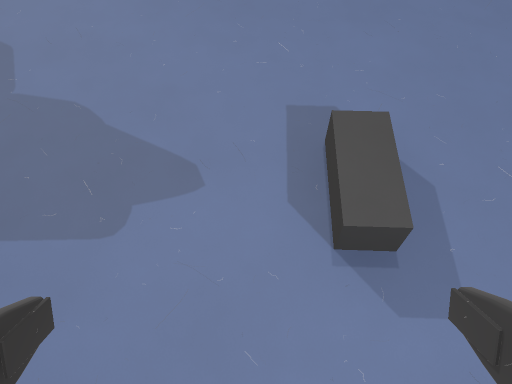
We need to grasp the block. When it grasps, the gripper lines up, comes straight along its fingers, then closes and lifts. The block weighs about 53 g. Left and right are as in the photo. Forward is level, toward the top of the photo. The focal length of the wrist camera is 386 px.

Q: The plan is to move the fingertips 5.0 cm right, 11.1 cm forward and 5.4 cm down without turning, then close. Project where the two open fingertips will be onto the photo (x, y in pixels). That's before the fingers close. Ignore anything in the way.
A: [260, 122] and [443, 119]

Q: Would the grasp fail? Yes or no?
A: Yes
